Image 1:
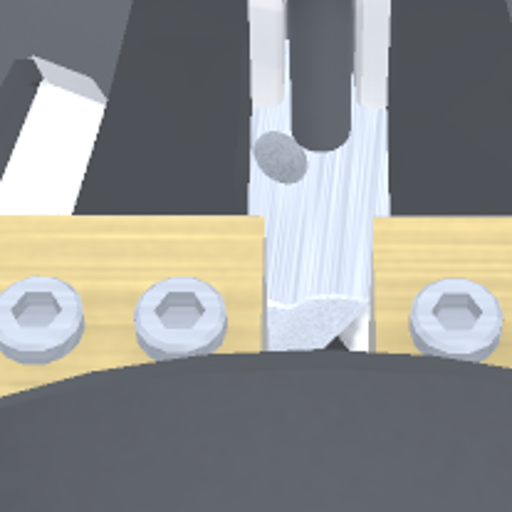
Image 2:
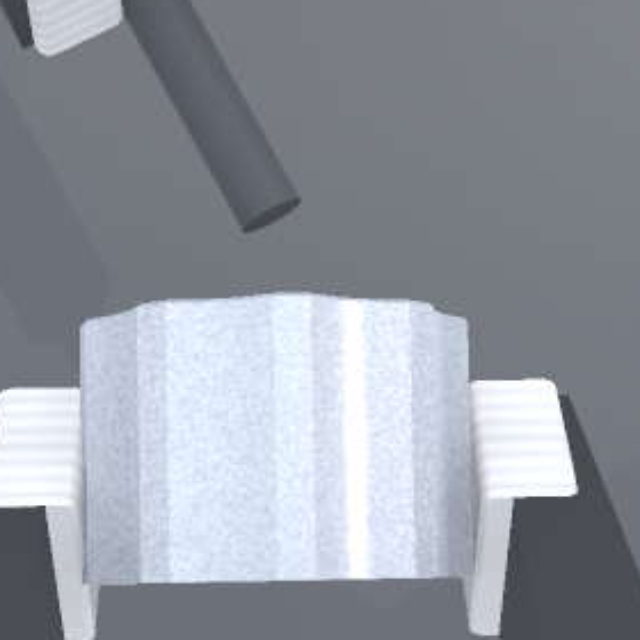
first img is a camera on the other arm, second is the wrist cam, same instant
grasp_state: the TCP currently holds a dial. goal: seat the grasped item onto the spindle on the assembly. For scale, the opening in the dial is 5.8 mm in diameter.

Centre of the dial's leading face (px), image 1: (280, 157)
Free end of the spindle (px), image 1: (321, 128)
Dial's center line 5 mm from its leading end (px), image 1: (258, 182)
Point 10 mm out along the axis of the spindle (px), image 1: (321, 193)
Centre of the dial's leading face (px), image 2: (273, 326)
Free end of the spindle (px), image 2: (272, 215)
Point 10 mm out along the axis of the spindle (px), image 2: (330, 322)
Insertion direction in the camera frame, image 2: [-0.48, -0.88, 0.05]
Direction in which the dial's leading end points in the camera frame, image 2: [-0.02, -1.00, 0.06]
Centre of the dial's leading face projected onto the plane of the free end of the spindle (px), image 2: (229, 245)
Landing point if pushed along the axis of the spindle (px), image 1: (279, 106)
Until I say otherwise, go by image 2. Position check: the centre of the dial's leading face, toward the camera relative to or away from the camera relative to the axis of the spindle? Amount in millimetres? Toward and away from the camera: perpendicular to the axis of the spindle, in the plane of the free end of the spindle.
Away, 1.8 mm
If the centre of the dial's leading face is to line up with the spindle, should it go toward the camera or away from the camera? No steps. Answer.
Toward
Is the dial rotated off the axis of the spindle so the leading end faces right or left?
Right
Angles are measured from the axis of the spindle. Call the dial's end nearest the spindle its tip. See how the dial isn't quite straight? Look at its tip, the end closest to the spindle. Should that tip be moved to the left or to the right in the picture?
Left
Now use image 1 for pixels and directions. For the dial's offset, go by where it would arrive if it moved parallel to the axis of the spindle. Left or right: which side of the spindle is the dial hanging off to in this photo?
left
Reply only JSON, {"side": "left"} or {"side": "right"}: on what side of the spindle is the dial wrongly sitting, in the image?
{"side": "left"}
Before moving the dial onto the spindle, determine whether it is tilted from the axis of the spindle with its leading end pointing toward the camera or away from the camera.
Toward
